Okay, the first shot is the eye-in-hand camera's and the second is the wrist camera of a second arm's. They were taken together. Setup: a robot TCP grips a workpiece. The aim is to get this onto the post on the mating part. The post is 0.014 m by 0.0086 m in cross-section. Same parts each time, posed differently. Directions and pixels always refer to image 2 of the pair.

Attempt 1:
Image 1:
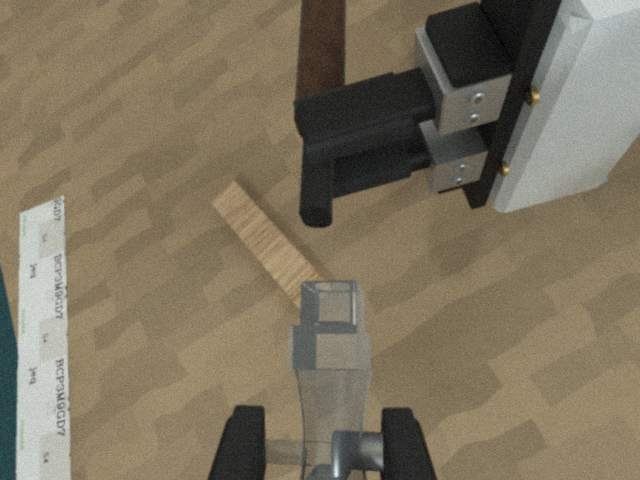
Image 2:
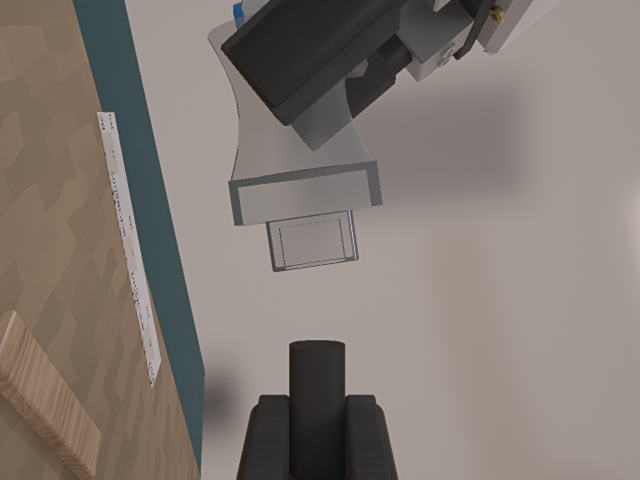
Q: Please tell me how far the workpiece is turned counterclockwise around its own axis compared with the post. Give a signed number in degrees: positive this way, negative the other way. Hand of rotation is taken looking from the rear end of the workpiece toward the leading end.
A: 2
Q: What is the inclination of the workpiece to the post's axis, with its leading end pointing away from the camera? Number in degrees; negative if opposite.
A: 0
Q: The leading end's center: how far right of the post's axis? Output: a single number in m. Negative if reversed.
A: 0.000
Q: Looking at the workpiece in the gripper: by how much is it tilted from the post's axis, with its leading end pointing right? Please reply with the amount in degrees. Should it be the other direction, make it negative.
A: 8
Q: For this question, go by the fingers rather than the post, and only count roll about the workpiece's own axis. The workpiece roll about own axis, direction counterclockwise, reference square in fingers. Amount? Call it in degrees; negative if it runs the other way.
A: 11

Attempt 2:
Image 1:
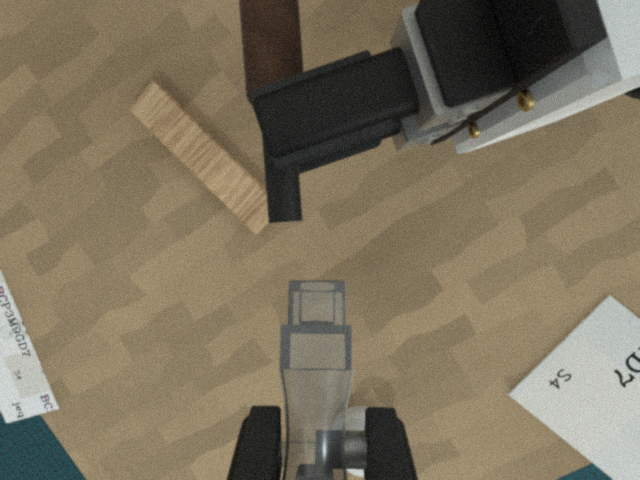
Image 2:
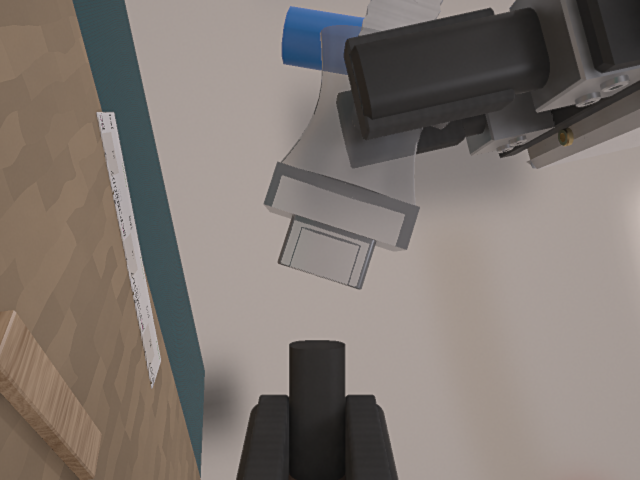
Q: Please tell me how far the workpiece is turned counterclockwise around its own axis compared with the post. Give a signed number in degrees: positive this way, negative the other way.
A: 0
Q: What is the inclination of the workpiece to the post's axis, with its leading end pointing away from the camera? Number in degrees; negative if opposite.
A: -5
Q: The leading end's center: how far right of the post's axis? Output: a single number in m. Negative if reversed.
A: 0.000
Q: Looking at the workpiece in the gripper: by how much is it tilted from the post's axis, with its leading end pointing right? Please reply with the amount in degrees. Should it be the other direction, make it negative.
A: -18
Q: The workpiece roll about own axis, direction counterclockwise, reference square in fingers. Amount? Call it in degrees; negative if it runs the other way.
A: 0

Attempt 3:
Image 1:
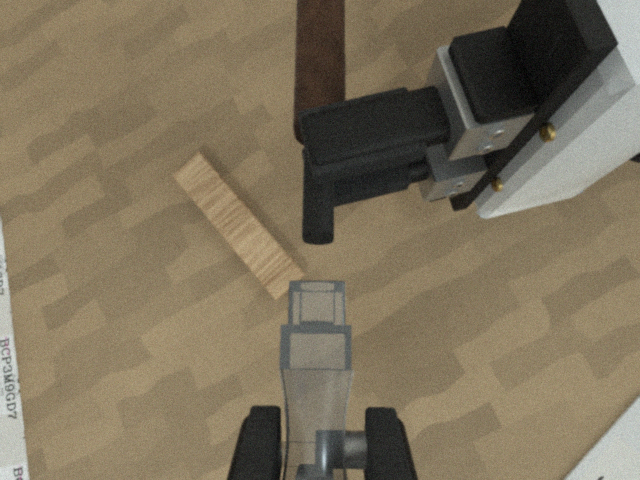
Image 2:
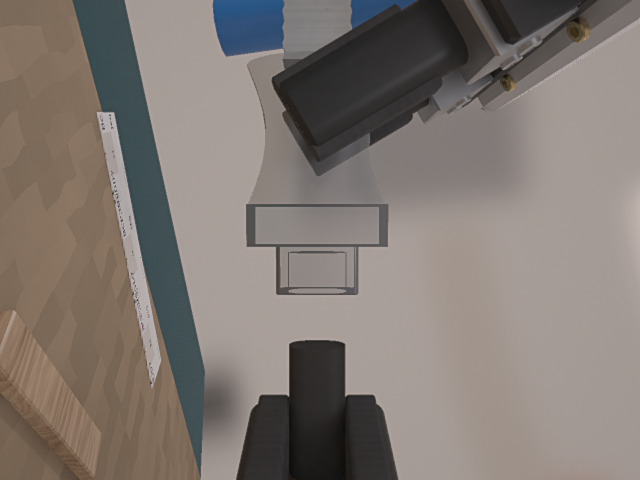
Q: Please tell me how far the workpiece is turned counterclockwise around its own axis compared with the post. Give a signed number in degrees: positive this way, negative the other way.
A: 0
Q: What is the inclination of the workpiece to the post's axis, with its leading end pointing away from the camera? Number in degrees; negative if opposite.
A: 0
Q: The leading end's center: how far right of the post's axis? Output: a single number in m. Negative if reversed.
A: 0.000
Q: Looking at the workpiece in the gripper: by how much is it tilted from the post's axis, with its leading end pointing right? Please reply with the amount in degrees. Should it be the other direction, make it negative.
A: 0
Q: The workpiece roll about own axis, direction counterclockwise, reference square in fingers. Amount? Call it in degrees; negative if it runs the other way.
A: 0
